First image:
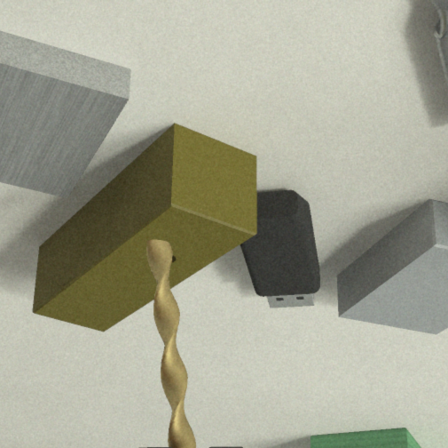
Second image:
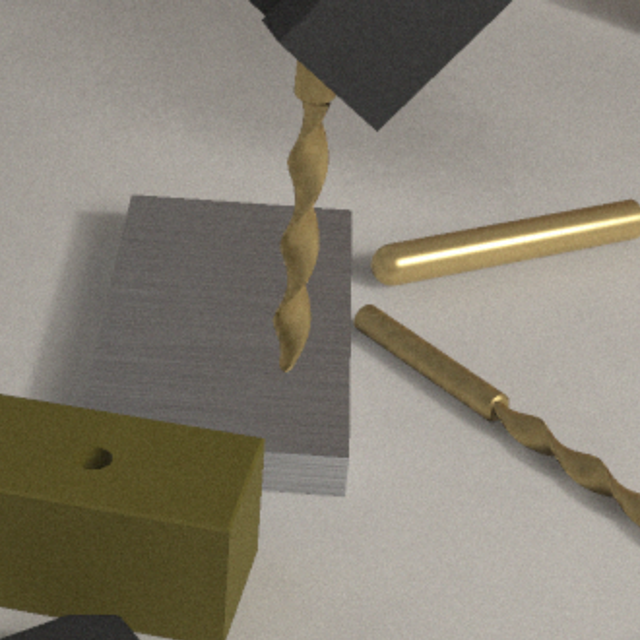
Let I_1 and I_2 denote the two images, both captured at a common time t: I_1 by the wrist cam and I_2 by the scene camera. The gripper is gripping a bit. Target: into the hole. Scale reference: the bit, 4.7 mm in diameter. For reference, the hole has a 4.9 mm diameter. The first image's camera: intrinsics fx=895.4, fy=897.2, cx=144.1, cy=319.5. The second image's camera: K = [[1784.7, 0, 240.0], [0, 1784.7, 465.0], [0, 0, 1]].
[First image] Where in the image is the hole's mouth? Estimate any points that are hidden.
[164, 258]

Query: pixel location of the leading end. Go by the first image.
[158, 242]

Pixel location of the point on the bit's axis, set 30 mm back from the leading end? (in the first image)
[176, 400]

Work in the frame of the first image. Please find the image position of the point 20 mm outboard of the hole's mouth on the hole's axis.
[160, 345]

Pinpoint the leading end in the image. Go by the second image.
[287, 360]

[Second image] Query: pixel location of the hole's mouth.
[93, 458]

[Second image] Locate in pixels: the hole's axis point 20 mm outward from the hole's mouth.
[93, 320]

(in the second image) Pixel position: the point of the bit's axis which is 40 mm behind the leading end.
[315, 88]

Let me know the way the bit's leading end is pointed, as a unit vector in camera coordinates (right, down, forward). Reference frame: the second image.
[-0.06, 0.71, 0.70]

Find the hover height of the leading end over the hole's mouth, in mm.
10 mm

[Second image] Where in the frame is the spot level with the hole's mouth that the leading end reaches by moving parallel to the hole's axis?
[282, 424]

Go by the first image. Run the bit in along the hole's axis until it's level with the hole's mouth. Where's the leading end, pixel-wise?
[160, 196]

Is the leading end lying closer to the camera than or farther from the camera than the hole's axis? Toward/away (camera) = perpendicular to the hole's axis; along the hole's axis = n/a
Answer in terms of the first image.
Closer

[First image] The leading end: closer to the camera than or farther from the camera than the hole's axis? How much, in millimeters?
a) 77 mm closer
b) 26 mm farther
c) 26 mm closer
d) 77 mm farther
c

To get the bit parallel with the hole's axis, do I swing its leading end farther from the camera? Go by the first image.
Yes

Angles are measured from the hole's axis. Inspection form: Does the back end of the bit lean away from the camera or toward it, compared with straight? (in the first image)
The back end leans 2° away from the camera.

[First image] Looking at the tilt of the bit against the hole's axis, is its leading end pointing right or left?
Left

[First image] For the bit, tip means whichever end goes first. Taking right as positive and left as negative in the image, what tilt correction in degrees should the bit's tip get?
9°

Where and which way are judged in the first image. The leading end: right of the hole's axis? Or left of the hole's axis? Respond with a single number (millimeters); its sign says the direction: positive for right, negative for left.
-1

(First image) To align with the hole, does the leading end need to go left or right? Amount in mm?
Right, 1 mm
